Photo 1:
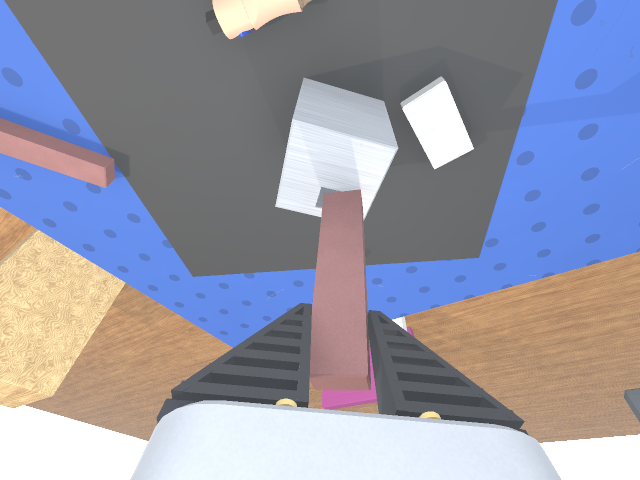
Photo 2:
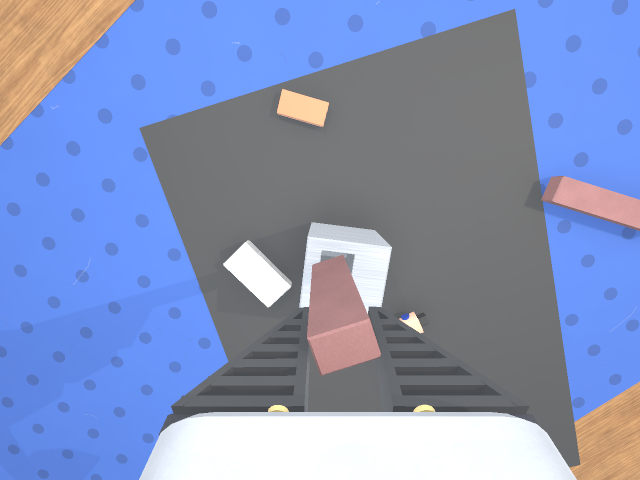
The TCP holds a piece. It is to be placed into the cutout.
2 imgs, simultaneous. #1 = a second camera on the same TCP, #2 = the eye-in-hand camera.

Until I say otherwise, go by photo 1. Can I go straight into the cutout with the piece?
No. Swing the piece's back end 2° toward the viewer, pivoting on its tip. Twist it 25° clockwise, as seen from its back end. Shift the piece 4.2 mm to the left and 2.5 mm away from the viewer. Then guide it straight in.
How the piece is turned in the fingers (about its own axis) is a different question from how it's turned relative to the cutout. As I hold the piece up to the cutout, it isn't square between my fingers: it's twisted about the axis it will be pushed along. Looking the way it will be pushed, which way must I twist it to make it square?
Clockwise
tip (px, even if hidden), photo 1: (343, 200)
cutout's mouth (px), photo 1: (336, 201)
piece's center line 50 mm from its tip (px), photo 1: (342, 270)
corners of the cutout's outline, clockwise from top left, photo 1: (321, 187), (357, 195), (349, 214), (315, 206)
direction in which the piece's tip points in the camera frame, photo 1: [0.07, -0.72, 0.69]
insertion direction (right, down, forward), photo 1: [0.04, -0.69, 0.72]
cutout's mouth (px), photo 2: (336, 263)
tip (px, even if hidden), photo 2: (330, 269)
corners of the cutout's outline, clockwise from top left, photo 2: (321, 250), (354, 254), (351, 275), (319, 271)
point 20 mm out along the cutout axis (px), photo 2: (338, 272)
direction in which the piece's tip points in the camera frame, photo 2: [-0.01, -0.15, 0.99]
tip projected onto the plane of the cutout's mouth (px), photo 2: (330, 268)
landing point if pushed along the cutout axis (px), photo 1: (343, 197)
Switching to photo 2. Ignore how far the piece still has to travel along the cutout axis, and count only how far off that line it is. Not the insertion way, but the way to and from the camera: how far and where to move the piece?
2.8 mm closer to the camera
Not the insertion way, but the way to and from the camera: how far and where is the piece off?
2.8 mm too far from the camera
